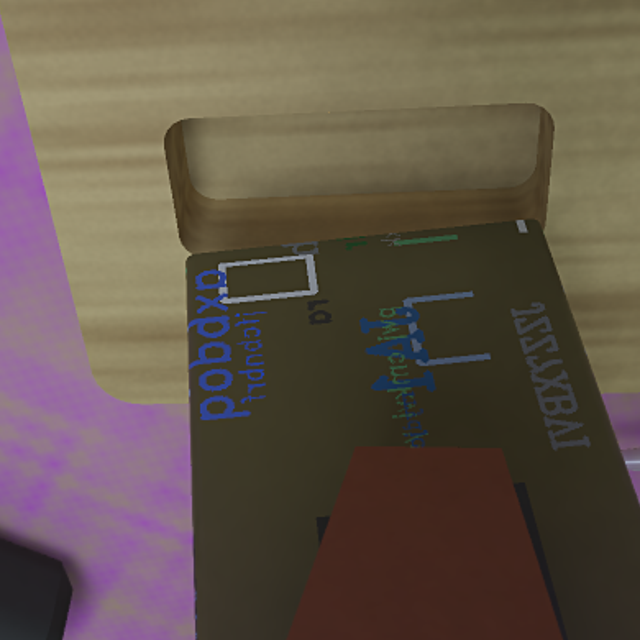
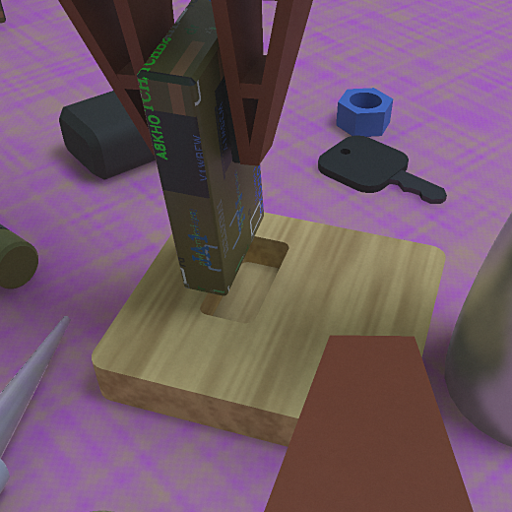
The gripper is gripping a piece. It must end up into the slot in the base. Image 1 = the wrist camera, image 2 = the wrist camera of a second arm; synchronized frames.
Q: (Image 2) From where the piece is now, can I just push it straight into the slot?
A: Not yet. Tilt the piece's rear end 3.2° to the right and 6.0° away from the viewer, pivoting on its tip. Shift the piece 5.4 mm to the right and 1.7 mm toward the viewer. Then push it straight in.
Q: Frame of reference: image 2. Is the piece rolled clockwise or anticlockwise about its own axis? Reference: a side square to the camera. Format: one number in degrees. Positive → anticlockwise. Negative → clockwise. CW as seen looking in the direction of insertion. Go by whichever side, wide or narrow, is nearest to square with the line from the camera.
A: -25.9
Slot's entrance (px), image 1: (358, 185)
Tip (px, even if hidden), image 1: (363, 283)
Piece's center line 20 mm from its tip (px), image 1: (390, 431)
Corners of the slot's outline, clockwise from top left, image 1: (159, 119), (557, 101), (543, 247), (182, 259)
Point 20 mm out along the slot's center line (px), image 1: (356, 318)
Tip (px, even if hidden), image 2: (225, 251)
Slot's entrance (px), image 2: (246, 276)
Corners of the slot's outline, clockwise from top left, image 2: (241, 233), (291, 243), (252, 325), (196, 312)
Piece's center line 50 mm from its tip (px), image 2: (202, 89)
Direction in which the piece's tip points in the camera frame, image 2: [0.03, 0.56, 0.82]
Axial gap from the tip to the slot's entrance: 7.9 mm
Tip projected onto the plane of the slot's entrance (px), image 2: (227, 273)
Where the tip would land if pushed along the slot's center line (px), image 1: (363, 234)
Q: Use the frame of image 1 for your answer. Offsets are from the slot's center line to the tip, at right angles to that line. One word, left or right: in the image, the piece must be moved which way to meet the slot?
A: left
